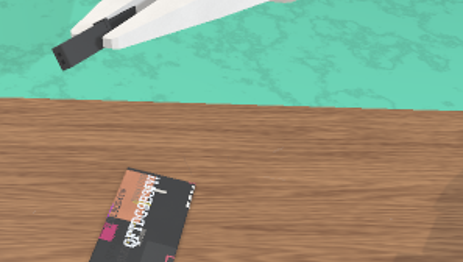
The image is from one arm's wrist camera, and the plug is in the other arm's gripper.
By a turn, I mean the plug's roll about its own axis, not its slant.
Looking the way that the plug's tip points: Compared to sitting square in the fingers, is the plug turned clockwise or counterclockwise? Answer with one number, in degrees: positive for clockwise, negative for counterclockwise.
25
